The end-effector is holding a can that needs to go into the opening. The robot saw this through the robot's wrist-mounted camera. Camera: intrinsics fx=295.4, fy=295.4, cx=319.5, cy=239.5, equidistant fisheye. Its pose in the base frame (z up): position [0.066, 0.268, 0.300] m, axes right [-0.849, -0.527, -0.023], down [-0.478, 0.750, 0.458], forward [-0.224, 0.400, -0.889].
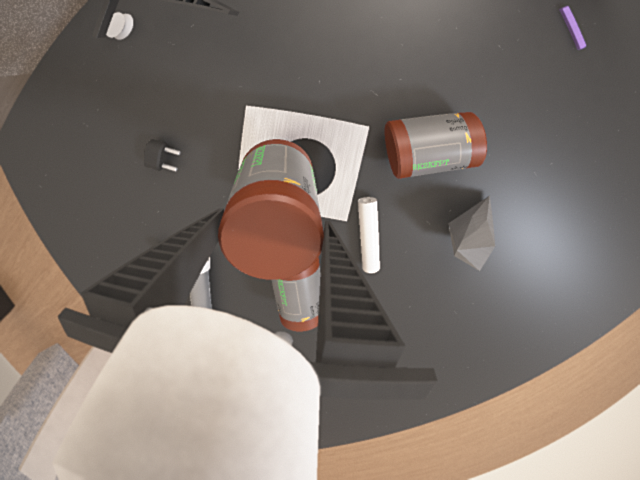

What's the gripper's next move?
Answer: Tilt the can's rear end 6° to the left and 10° toward the top of the picture, pivoting on its leading end. Shift the can 18.3 mm to the right and 8.4 mm toward the bottom of the picture. Then push it straight in.
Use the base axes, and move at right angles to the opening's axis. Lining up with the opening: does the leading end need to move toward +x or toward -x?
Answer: -x
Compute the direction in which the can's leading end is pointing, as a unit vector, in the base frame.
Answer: [0.19, -0.09, -0.98]
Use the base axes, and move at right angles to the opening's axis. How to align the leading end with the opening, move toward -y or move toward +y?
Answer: -y
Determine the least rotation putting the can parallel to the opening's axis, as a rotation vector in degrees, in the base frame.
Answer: [5, 11, 0]
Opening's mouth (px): (305, 168)
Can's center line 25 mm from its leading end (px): (275, 187)
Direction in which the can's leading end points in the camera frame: [-0.09, -0.60, 0.79]
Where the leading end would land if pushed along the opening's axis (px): (285, 159)
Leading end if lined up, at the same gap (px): (300, 183)
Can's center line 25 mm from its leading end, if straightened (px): (270, 181)
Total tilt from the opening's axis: 12°
